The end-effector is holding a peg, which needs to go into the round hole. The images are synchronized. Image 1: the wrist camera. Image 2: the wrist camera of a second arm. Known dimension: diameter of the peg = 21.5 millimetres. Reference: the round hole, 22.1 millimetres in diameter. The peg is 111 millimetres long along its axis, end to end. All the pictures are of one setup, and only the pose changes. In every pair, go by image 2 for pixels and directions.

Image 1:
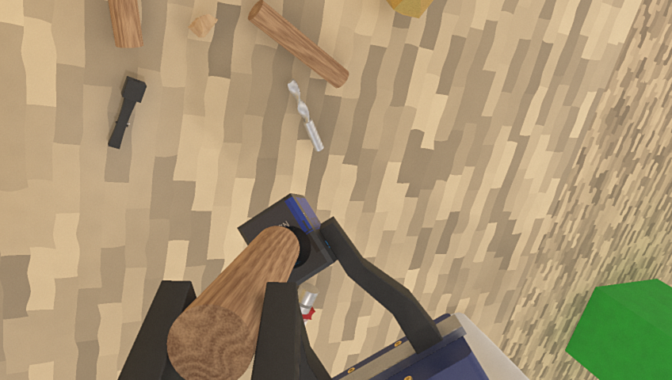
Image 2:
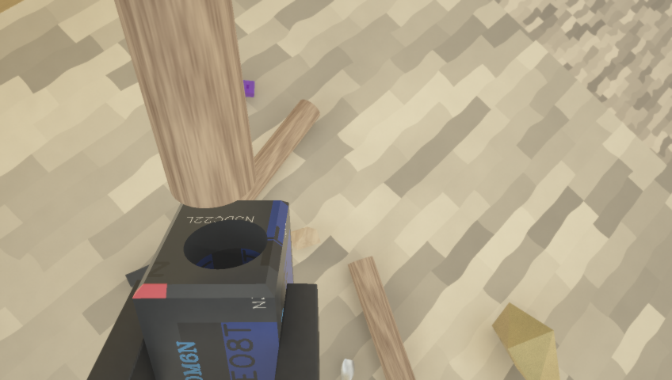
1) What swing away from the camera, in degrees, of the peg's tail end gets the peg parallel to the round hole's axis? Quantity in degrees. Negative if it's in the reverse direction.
9

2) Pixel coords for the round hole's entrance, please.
(226, 242)

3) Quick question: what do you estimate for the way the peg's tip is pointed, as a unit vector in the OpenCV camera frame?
[0.00, 0.76, 0.65]

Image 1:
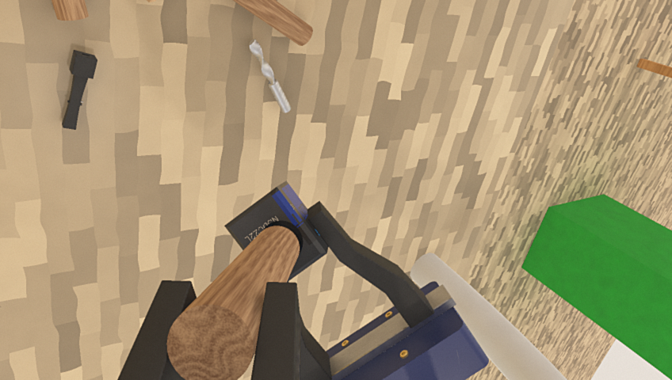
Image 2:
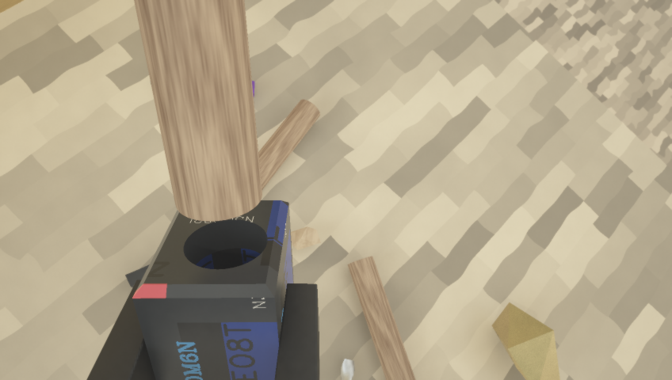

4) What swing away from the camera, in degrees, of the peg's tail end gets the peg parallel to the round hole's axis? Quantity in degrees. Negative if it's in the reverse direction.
0

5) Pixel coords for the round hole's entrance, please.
(226, 242)

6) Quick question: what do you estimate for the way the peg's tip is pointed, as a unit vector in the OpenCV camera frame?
[0.00, 0.86, 0.51]

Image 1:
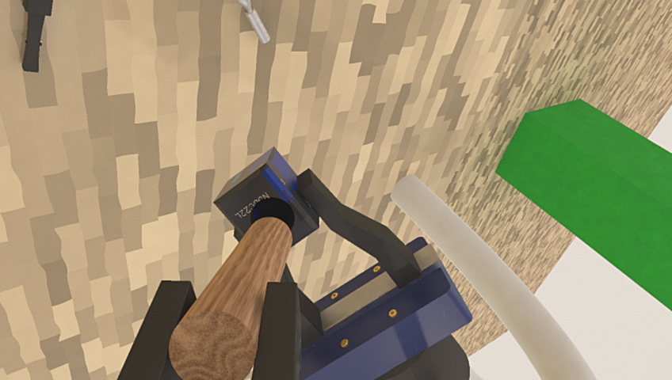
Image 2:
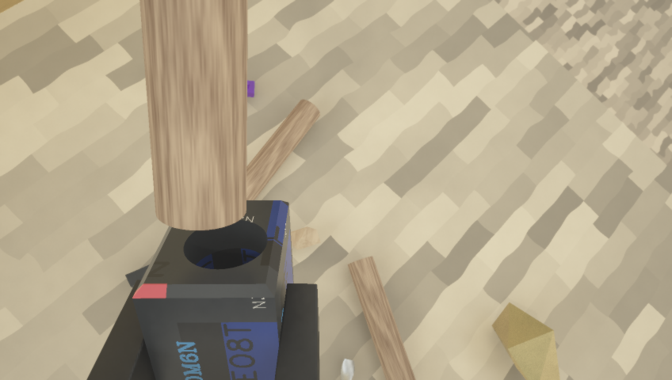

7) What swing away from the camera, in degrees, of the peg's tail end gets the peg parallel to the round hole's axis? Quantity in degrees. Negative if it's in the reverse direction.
-6

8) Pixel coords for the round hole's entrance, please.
(226, 242)

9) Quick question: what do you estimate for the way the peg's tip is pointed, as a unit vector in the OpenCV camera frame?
[-0.08, 0.92, 0.39]

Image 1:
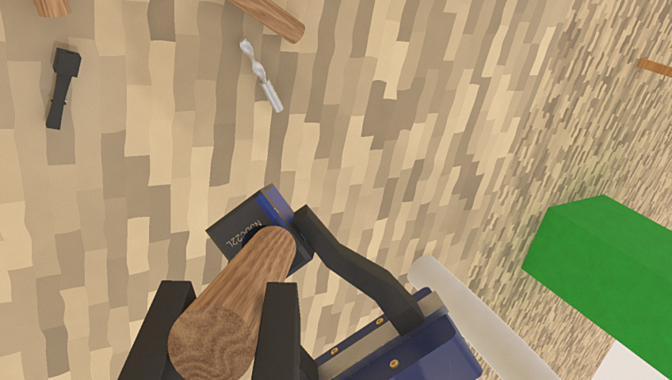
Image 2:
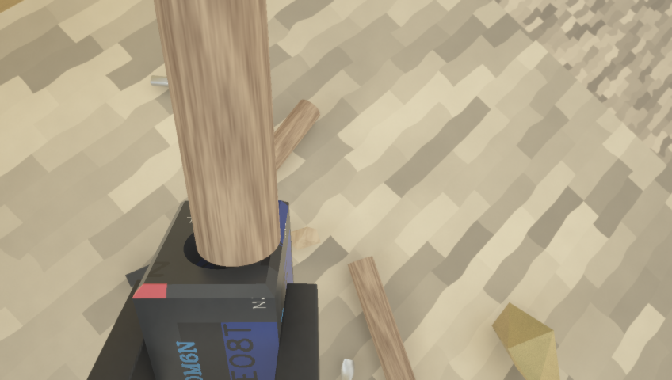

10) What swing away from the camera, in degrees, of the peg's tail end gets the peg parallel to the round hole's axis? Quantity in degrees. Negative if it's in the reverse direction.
1

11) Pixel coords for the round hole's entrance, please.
(226, 242)

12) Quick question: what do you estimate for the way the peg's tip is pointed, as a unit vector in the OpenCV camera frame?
[-0.01, 0.85, 0.52]

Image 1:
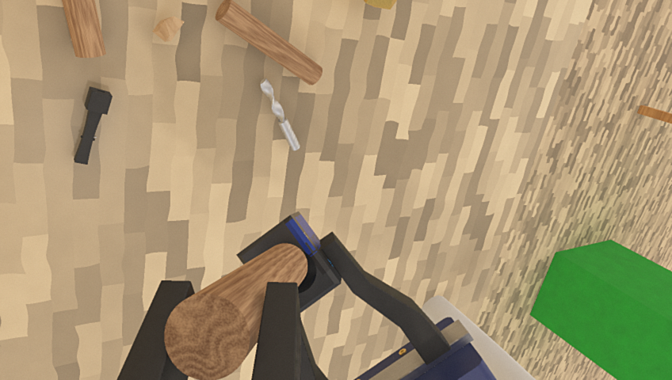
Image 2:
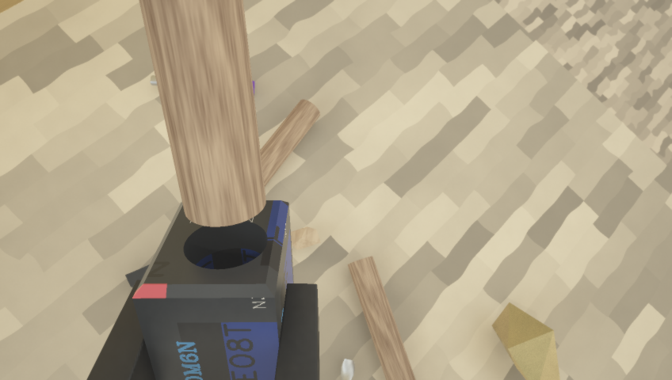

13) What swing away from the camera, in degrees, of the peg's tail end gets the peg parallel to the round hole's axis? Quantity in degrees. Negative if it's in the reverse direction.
-2

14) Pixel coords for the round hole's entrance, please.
(226, 242)

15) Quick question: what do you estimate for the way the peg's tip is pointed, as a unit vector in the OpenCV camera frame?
[0.03, 0.87, 0.49]

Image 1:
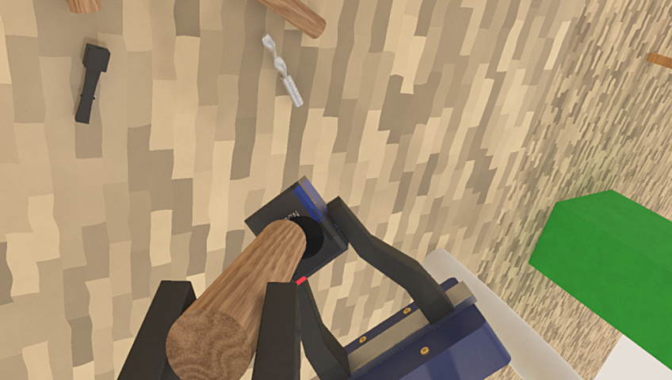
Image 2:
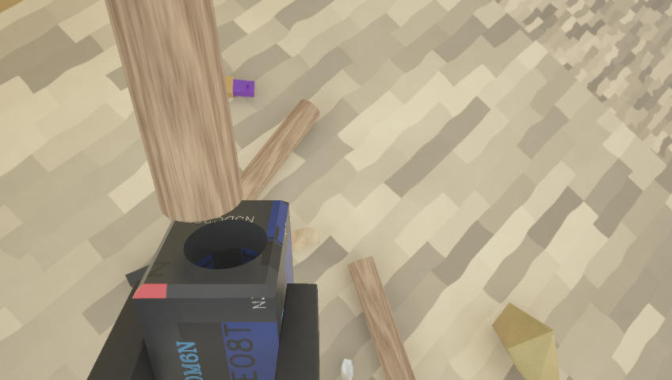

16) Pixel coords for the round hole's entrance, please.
(226, 242)

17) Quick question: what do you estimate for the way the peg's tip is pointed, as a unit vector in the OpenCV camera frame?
[0.03, 0.86, 0.52]
